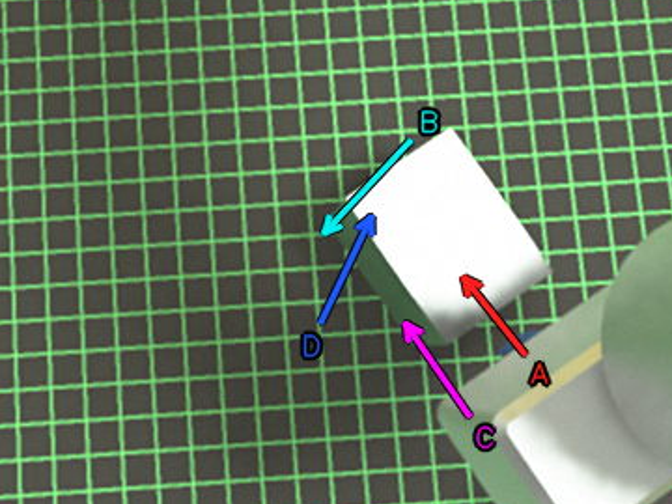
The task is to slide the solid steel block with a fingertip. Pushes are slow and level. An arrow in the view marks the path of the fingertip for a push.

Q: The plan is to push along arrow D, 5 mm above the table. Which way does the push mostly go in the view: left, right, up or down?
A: up

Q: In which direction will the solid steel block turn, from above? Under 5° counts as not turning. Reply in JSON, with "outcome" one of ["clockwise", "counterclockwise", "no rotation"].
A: {"outcome": "clockwise"}
